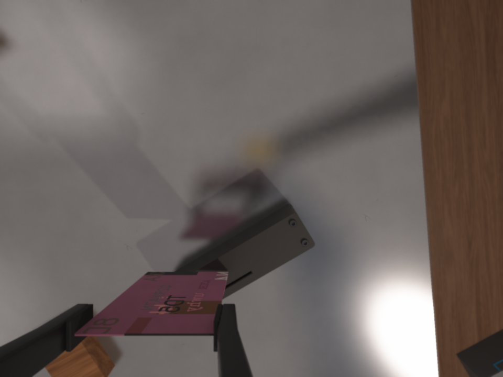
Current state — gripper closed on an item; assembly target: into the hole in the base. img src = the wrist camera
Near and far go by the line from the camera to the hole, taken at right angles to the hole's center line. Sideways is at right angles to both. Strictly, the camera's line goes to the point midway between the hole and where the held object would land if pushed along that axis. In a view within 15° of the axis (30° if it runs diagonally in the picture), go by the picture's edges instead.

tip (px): (188, 272)
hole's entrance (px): (217, 292)
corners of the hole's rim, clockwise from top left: (184, 309), (249, 272), (250, 273), (185, 311)
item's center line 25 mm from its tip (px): (179, 284)
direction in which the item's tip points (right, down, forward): [0.00, 0.00, 1.00]
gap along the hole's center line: 2.0 mm
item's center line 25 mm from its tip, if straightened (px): (178, 289)
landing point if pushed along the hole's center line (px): (188, 271)
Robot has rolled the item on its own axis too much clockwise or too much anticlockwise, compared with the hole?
clockwise
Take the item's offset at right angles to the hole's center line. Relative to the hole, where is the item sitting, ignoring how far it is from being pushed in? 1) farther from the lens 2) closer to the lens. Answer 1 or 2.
2
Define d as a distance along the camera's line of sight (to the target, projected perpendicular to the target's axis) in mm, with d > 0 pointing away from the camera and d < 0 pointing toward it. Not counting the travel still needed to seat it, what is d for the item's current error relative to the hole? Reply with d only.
-5.9
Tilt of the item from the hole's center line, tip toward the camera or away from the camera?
away
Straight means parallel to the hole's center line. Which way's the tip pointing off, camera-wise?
Away from the camera.
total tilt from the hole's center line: 7°
